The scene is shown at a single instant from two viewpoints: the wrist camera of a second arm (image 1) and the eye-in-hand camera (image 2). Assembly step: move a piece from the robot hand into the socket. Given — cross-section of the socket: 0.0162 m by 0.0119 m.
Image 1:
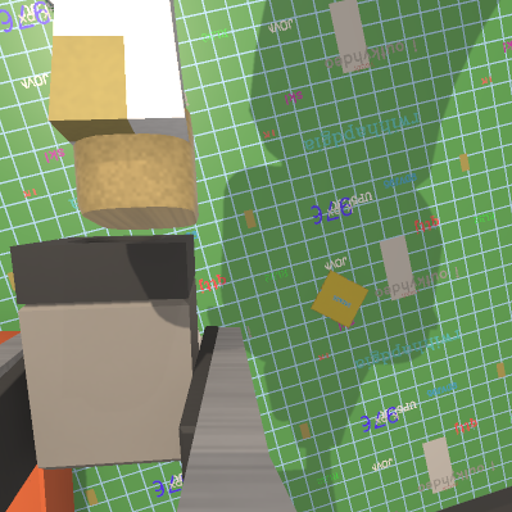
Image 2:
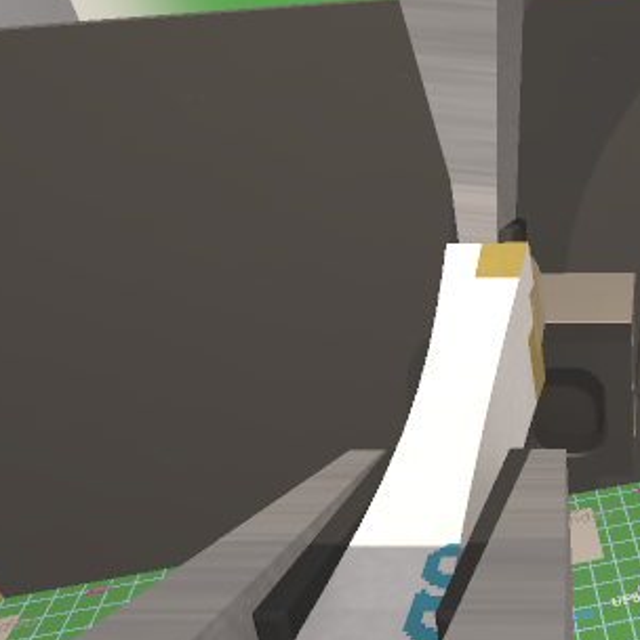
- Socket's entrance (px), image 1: (119, 239)
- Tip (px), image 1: (144, 219)
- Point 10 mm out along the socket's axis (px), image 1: (114, 169)
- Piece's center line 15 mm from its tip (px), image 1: (134, 69)
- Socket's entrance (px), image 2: (566, 413)
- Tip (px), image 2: (505, 292)
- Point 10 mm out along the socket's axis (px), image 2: (560, 448)
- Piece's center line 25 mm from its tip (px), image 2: (478, 405)
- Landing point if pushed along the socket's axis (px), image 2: (508, 284)
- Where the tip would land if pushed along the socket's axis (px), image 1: (146, 248)
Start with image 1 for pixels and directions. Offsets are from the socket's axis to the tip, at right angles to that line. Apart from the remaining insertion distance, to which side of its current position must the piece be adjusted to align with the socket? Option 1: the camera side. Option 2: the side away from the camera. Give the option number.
2
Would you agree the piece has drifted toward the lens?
Yes
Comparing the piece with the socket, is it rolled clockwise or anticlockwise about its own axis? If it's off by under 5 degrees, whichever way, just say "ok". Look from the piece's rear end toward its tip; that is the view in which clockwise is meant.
ok
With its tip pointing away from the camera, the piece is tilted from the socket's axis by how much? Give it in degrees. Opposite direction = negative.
-9
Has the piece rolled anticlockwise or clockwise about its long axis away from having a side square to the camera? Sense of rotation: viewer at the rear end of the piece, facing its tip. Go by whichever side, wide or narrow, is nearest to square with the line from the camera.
Clockwise
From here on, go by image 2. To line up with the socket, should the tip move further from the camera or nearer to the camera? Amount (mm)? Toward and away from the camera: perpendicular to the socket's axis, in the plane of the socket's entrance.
Further, 18.6 mm
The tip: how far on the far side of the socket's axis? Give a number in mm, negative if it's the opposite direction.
-18.6
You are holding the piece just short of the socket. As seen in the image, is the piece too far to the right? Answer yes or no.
No
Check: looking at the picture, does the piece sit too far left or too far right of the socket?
Too far left
